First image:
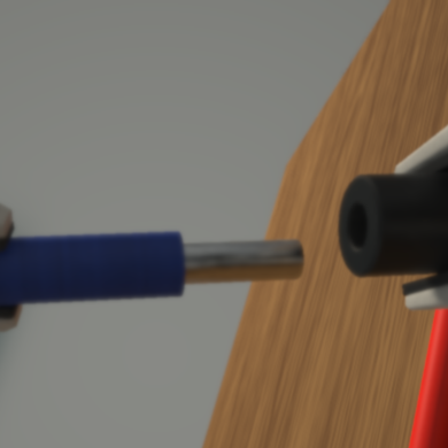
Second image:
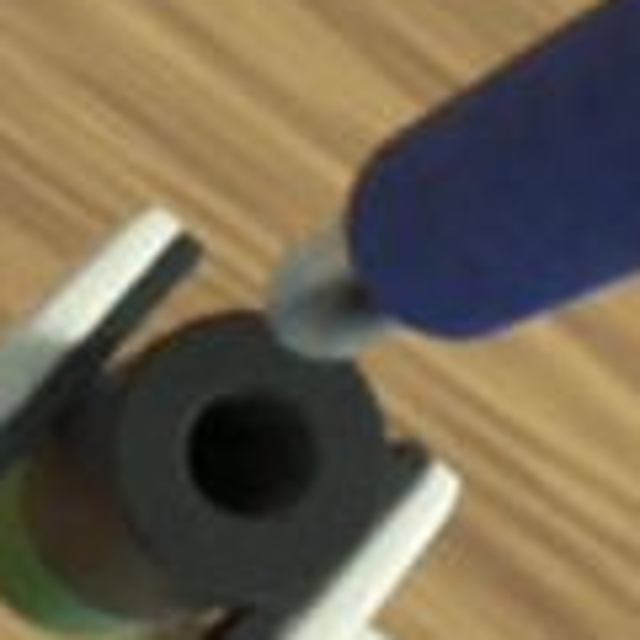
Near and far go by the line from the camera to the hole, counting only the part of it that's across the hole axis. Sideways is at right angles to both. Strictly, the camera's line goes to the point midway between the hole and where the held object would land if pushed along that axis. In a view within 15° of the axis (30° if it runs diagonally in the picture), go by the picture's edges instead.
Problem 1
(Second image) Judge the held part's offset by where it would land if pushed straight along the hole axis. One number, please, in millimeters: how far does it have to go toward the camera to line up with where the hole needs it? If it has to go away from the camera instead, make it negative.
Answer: +3.5 mm
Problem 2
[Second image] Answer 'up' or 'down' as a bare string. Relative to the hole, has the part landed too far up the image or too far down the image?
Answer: up
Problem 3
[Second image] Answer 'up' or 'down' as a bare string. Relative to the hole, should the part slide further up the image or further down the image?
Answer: down
